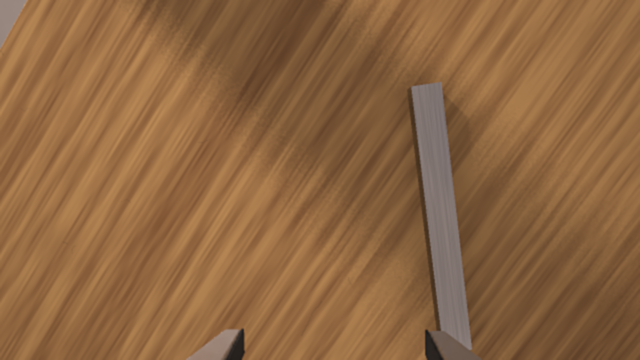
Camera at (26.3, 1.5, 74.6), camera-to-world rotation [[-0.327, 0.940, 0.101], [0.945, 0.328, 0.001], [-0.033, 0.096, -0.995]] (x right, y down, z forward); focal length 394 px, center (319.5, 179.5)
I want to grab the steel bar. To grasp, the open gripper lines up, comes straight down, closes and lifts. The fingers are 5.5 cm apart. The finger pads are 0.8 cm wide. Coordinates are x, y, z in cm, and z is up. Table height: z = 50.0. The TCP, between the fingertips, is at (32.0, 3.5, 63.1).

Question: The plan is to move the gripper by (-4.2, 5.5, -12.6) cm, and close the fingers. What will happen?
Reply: It's held firmly, and lifts cleanly.

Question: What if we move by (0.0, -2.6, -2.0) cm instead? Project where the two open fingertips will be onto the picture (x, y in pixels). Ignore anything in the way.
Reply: (187, 290) and (341, 290)

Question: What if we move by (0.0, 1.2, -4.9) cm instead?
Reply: (295, 292) and (424, 293)

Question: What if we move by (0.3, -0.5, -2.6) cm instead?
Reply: (245, 309) and (393, 310)
